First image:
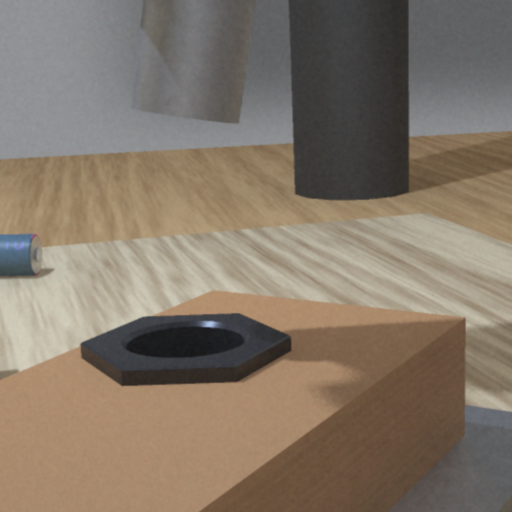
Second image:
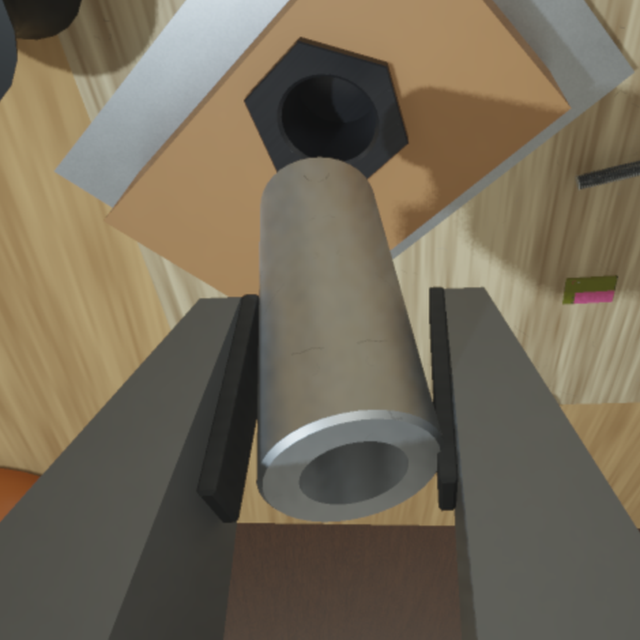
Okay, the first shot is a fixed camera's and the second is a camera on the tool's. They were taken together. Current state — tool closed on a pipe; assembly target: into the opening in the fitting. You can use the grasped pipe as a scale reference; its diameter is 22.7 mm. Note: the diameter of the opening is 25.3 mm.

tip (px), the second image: (319, 207)
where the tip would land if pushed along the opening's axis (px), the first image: (196, 332)

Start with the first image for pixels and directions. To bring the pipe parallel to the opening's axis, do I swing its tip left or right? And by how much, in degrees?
right, 10 deg
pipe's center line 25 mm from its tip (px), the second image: (330, 289)

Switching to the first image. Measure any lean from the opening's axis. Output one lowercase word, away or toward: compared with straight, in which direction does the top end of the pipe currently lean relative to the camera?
away
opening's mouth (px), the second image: (328, 123)

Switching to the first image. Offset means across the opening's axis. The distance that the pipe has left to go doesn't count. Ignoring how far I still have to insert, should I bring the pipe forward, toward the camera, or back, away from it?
I should bring it forward.

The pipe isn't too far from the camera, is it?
Yes, it is.
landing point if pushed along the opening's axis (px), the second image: (339, 109)
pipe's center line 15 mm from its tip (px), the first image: (194, 42)
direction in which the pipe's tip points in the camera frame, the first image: [-0.14, 0.97, 0.18]
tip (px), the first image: (185, 115)
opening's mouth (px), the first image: (185, 338)
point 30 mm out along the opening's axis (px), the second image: (315, 181)

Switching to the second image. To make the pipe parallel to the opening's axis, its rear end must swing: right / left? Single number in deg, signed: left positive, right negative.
10

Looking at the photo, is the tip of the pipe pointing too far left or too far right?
It's pointing too far left.

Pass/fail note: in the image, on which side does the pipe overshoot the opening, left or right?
Right

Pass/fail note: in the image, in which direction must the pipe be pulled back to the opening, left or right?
Left
